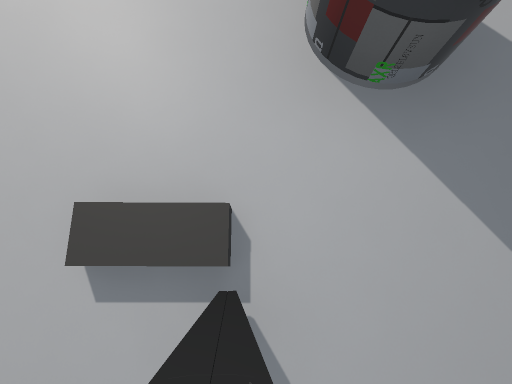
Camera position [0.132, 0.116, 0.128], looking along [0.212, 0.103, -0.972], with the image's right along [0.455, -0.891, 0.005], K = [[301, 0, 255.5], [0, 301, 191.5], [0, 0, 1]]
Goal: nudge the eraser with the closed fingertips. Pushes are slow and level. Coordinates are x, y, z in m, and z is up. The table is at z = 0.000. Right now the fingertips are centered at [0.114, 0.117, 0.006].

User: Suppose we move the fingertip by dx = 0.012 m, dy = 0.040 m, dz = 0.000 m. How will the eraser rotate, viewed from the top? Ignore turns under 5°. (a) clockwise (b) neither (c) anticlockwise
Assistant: c

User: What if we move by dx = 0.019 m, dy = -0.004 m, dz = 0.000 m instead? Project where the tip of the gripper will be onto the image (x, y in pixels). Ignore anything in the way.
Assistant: [261, 265]

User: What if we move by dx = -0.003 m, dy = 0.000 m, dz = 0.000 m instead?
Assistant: [225, 314]

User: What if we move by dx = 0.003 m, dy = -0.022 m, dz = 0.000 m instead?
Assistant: [283, 327]
